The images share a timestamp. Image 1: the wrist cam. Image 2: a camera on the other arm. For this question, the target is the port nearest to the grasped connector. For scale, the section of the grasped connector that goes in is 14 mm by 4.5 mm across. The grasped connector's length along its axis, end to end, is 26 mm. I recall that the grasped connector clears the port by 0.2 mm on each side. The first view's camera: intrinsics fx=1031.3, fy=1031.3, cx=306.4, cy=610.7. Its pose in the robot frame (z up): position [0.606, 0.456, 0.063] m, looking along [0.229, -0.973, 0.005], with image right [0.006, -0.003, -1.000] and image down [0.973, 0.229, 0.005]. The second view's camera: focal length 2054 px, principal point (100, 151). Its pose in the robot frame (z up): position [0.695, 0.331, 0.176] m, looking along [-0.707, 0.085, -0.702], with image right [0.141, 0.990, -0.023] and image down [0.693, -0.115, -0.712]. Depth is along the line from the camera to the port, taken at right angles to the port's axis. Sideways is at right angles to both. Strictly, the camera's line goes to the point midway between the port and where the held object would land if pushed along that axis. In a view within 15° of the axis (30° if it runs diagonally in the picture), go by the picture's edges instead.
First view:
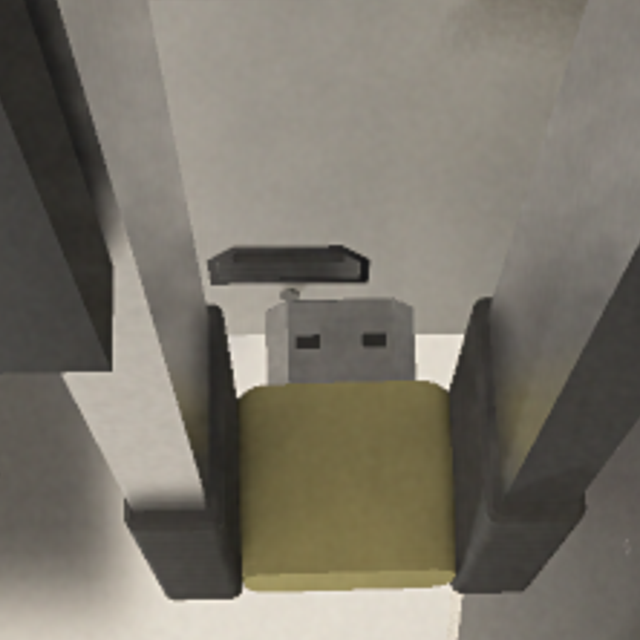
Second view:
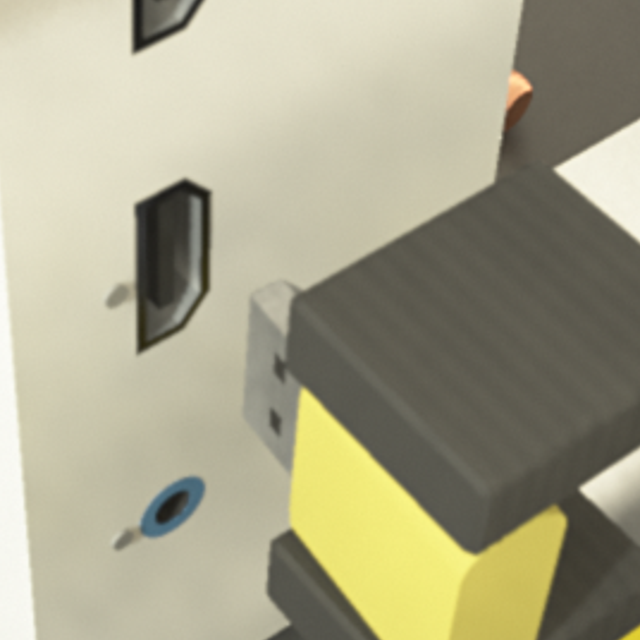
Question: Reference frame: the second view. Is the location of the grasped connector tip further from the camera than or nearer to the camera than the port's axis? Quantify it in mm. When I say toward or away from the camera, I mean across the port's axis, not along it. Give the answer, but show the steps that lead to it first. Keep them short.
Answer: The second view: tip at (269, 342), port at (173, 262)
The first view: tip at (338, 308), port at (288, 265)
Let g be the gap along the axis, d the offset away from the second view's camera, and s the offset to the right in the second view
s ≈ 0.9 mm
In the second view it looks 9.1 mm out along the axis: 0.84 g + 0.54 d = 9.1
In the first view it looks 4.8 mm across the axis (right is positive): 0.87 d - 0.5 s = 4.8
Solving: g = 7.0 mm, d = 6.0 mm
=> further, 6.0 mm
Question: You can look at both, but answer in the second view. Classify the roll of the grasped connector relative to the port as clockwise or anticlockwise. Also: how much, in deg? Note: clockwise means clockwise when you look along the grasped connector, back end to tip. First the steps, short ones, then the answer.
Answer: Across its tip, its midline runs from (244, 355) to (295, 330)
Matched to the port, that would run from (244, 355) to (295, 330)
So it's rolled about 0°
=> 0°
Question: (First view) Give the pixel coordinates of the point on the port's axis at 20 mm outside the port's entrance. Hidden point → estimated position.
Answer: (288, 452)
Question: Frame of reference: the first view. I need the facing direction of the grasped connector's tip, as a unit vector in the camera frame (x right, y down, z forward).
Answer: [-0.03, -0.99, 0.17]
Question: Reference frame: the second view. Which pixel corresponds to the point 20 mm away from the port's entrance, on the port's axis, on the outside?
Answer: (351, 442)
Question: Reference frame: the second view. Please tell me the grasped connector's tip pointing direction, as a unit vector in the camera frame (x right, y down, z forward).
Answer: [-0.51, -0.61, 0.60]
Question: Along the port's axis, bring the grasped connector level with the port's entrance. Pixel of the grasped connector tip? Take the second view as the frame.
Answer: (212, 284)
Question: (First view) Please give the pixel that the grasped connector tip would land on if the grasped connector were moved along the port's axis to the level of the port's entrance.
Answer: (338, 244)
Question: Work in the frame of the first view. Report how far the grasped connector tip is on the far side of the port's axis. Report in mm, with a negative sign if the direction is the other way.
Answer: -3.6
